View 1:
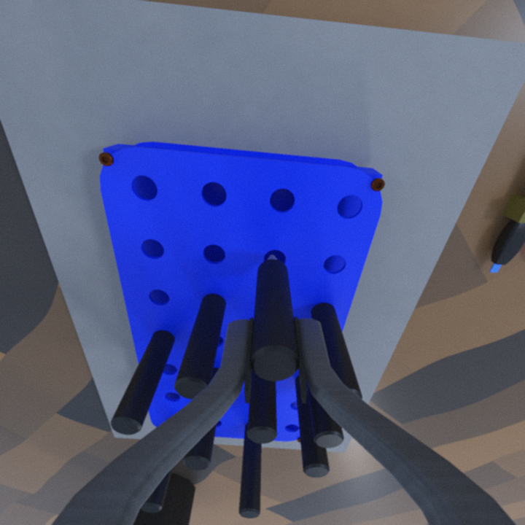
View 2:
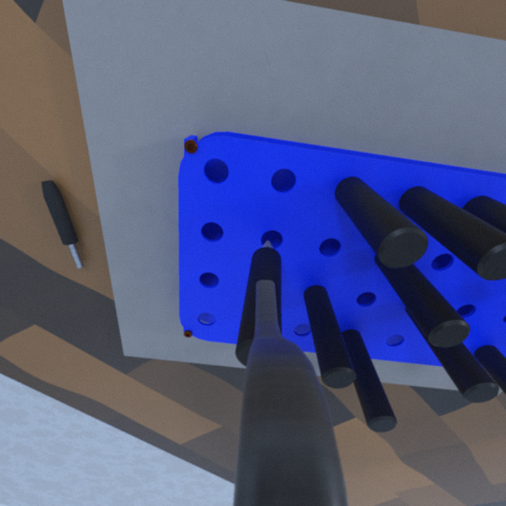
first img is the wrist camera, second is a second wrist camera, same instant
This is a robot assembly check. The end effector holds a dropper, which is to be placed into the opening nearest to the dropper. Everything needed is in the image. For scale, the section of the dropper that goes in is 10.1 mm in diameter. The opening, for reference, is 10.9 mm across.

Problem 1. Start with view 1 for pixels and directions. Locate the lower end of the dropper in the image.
(272, 256)
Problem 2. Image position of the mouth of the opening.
(274, 259)
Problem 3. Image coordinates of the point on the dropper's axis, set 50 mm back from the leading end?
(273, 324)
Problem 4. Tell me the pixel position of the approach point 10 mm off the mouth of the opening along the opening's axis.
(275, 270)
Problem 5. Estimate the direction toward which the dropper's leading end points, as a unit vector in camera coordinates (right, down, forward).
[0.02, -0.45, 0.89]
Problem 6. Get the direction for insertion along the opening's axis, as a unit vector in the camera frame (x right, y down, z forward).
[0.02, -0.51, 0.86]
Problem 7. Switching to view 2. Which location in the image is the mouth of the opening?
(271, 240)
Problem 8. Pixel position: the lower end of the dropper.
(267, 242)
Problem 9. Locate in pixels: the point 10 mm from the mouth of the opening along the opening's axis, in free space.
(272, 250)
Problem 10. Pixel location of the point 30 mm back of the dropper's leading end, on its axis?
(264, 278)
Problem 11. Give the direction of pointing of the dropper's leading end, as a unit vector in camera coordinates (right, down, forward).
[0.09, -0.51, 0.85]
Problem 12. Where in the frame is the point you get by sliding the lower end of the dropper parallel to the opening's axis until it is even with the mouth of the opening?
(267, 242)
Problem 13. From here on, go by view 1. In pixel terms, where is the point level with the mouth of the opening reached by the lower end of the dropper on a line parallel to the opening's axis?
(272, 256)
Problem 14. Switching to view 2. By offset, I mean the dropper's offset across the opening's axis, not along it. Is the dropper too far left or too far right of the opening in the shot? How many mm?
Left, 2.0 mm
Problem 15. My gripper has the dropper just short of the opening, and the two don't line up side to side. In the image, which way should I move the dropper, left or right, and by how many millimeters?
Right, 2.0 mm
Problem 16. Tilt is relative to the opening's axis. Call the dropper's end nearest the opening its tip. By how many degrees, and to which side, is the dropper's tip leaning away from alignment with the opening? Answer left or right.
4 degrees, right
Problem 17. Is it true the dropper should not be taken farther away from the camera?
Yes
